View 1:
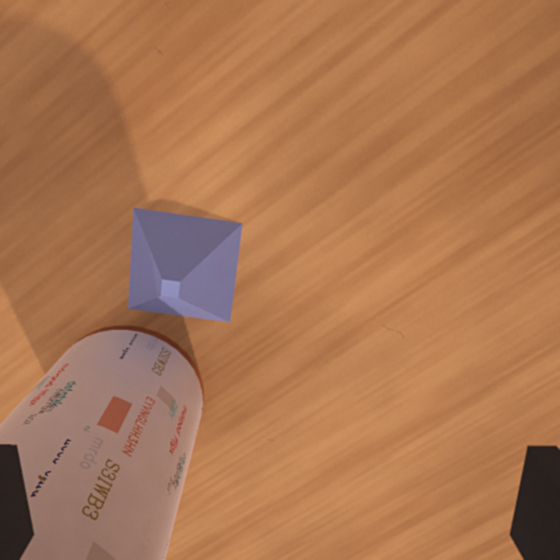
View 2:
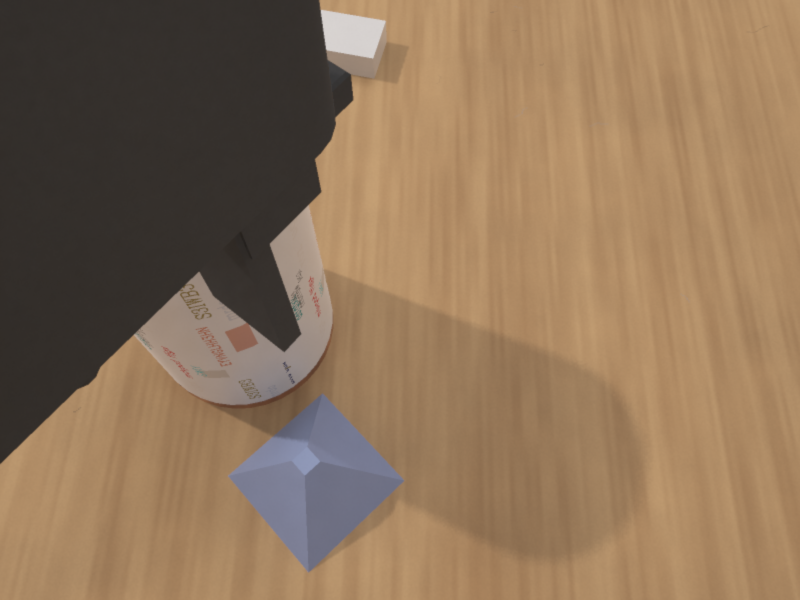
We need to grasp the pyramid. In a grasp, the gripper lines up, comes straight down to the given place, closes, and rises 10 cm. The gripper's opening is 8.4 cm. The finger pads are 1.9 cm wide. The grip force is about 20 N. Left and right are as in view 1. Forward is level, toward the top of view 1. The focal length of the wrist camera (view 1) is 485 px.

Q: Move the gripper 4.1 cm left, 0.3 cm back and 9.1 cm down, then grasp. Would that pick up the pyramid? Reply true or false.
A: false
